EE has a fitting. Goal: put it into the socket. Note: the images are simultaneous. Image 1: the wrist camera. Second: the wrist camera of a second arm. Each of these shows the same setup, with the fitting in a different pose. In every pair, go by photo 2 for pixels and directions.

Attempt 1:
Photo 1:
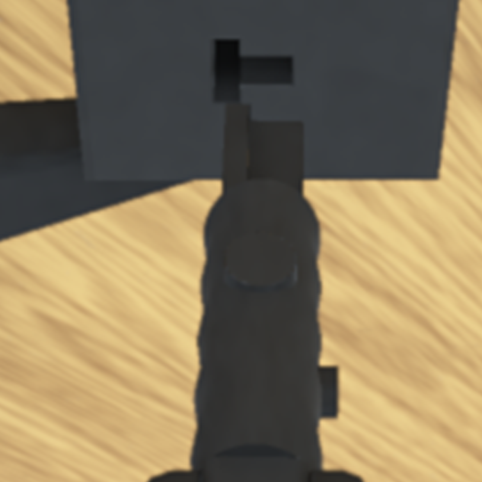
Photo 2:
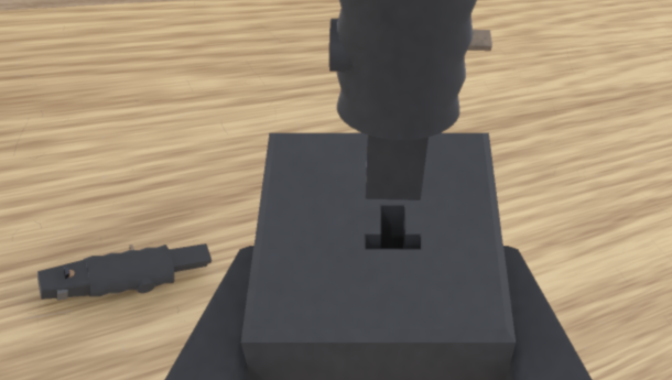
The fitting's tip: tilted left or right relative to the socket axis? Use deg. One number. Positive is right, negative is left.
-2
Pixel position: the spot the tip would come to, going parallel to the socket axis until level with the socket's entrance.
(392, 220)

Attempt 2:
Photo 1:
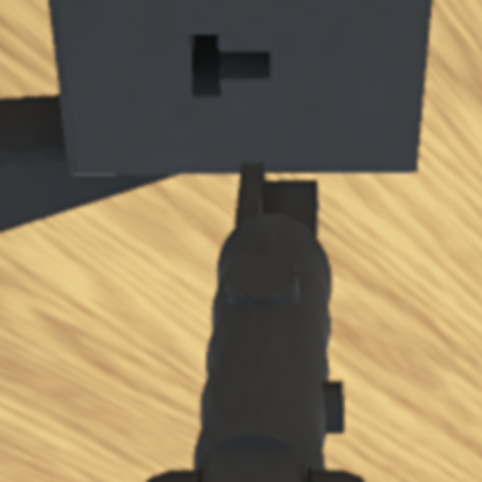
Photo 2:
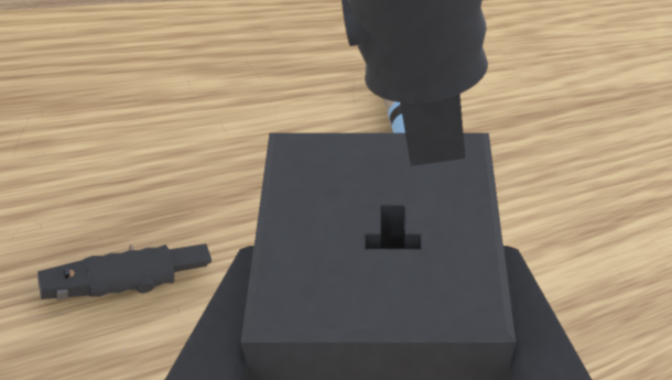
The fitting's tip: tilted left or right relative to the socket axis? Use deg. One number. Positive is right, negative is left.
+7
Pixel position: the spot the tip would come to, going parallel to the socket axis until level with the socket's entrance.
(430, 199)

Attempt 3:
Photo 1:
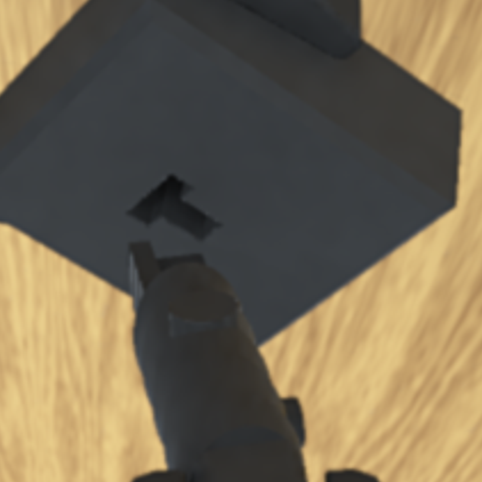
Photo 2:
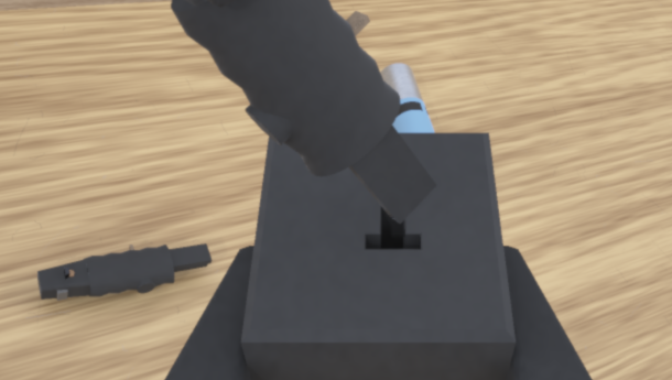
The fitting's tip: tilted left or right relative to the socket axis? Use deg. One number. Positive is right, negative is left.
+29
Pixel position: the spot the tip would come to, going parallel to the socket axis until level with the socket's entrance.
(402, 222)

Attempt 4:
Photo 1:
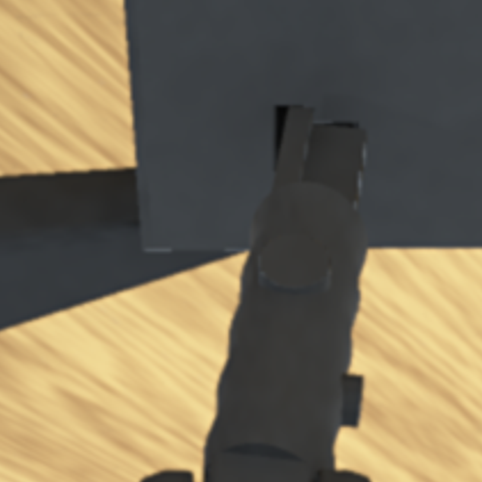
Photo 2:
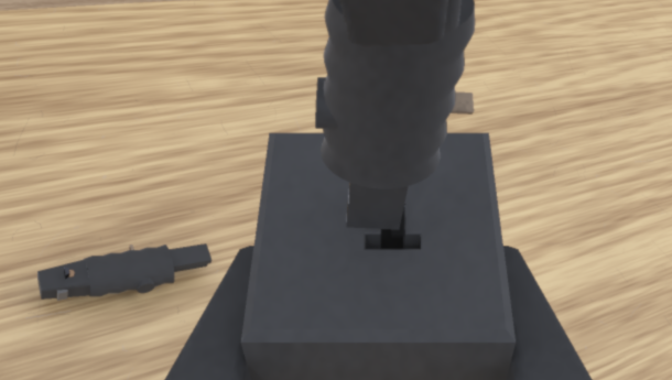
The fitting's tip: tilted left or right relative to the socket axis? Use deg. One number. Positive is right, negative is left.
-5
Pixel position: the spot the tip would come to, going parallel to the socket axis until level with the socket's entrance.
(373, 220)

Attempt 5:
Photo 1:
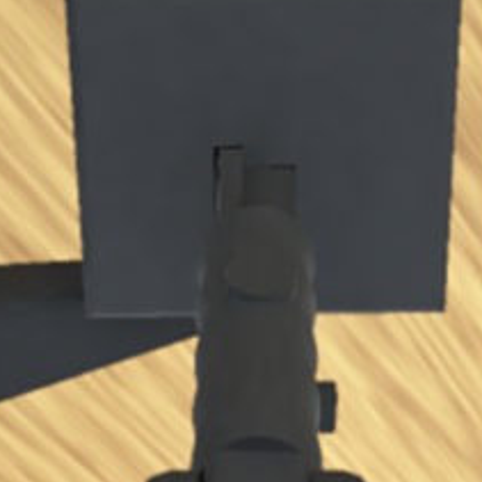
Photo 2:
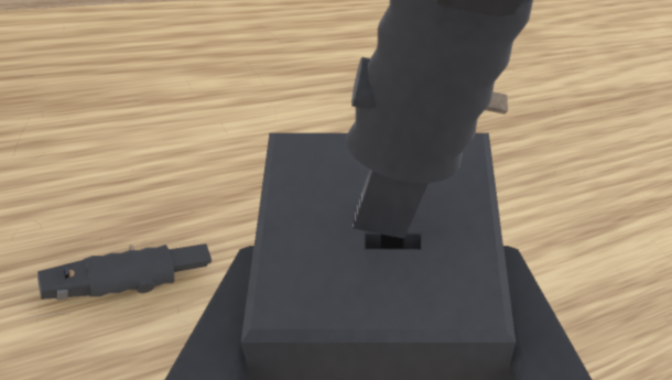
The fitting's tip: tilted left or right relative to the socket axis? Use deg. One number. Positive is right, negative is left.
-13
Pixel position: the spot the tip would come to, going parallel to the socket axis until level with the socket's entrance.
(380, 226)
